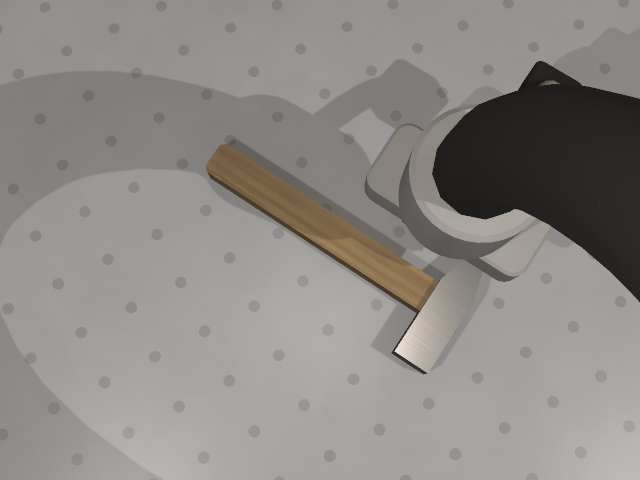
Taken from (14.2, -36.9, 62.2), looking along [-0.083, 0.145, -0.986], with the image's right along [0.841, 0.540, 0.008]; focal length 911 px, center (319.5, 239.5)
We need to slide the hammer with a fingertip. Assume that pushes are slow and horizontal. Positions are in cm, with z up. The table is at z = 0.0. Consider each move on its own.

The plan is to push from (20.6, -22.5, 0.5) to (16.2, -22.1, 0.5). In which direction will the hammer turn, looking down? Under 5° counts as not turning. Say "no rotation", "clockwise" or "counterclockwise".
counterclockwise

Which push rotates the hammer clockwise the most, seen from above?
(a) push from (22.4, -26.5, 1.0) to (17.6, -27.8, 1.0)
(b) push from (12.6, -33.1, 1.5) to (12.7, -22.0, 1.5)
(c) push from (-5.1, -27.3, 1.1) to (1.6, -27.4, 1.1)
(b)

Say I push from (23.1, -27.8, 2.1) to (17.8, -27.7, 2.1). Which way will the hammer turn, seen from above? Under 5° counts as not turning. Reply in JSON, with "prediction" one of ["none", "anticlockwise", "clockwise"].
{"prediction": "none"}

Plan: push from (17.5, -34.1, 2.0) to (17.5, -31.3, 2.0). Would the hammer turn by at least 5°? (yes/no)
no

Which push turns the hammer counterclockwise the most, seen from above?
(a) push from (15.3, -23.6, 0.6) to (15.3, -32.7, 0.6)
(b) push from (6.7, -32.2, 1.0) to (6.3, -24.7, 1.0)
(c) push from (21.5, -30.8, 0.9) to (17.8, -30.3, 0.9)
(a)
